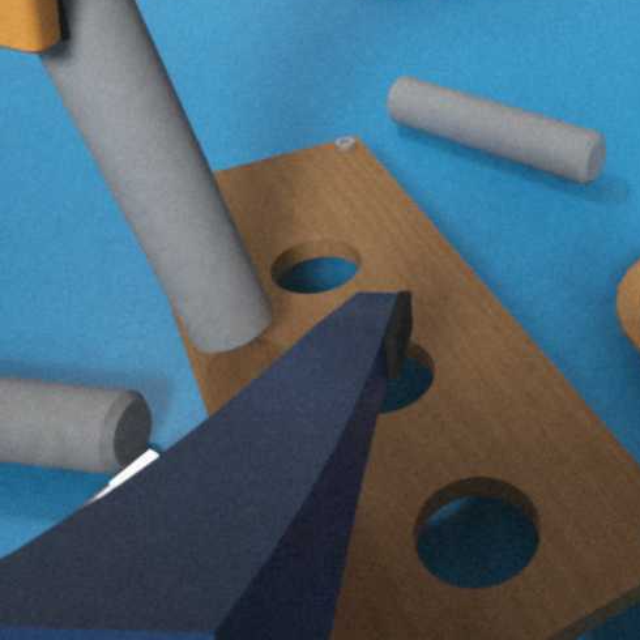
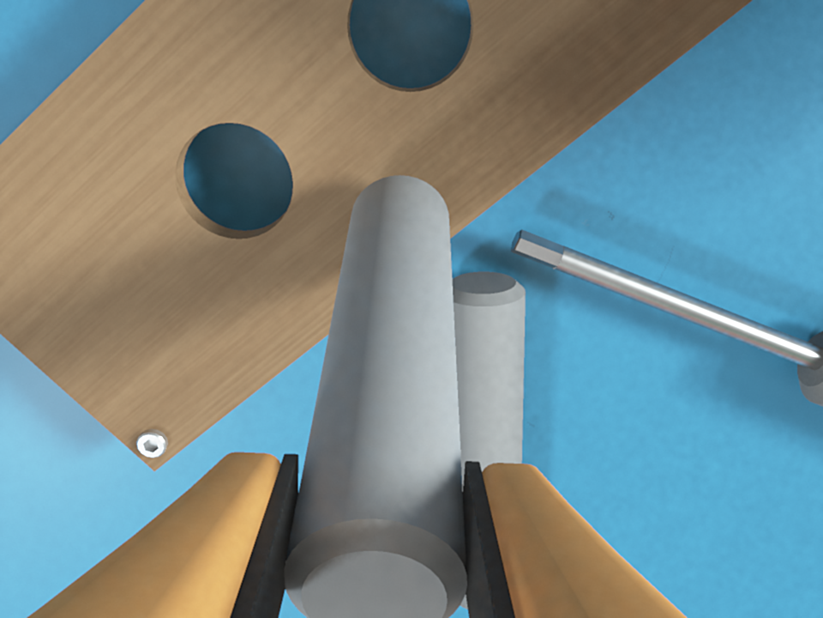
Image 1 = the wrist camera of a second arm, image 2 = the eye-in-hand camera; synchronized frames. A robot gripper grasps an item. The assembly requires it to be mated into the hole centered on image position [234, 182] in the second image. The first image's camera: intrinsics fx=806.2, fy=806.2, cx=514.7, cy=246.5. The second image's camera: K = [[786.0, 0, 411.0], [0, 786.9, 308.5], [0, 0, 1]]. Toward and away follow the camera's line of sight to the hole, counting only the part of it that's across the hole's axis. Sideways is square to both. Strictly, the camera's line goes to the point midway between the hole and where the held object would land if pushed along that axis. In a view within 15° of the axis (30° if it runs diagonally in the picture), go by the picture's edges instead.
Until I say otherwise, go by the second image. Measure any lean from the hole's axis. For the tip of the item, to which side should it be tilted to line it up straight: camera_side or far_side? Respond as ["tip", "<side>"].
["tip", "far_side"]
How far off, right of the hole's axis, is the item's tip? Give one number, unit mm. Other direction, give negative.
30.7
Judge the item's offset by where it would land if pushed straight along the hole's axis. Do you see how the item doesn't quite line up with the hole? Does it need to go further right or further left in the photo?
It needs to go further left.
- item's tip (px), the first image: [236, 331]
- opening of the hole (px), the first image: [316, 265]
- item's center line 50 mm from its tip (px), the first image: [134, 123]
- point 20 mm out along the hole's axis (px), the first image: [303, 198]
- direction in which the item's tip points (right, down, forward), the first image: [0.18, 0.82, 0.54]
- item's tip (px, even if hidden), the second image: [400, 216]
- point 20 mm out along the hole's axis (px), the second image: [209, 209]
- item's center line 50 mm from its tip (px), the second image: [389, 381]
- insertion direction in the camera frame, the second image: [0.00, -0.37, 0.93]
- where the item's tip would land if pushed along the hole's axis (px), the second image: [400, 208]
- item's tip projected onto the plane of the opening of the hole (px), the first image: [241, 350]
